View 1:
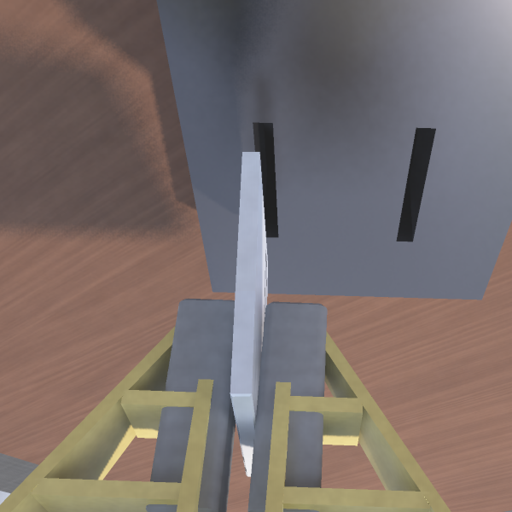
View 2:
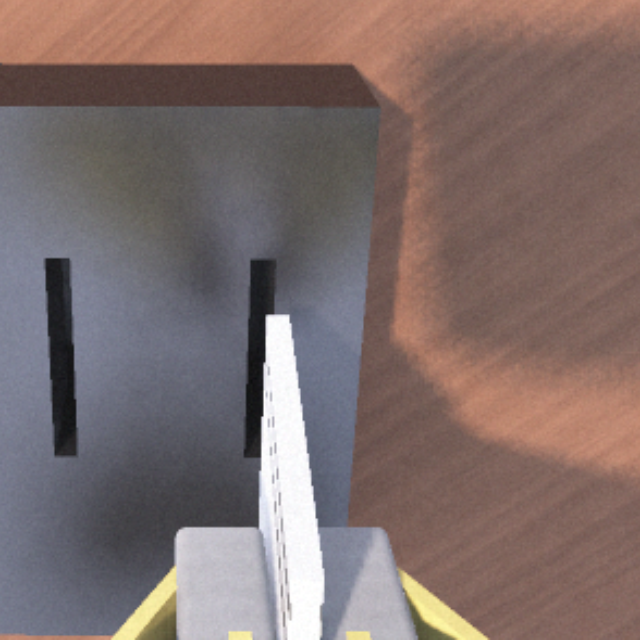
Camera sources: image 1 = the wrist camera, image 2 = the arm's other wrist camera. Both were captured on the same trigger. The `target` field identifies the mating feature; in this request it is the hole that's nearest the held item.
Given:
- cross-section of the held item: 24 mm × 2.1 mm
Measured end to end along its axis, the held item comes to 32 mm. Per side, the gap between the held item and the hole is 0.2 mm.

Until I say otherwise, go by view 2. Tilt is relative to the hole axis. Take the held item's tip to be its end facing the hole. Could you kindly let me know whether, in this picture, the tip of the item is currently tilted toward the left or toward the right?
The tip is tilted toward the right.
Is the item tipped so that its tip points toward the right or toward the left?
Its tip points toward the right.
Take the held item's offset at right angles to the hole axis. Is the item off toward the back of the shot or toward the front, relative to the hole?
Toward the back
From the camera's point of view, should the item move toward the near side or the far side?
Toward the near side.
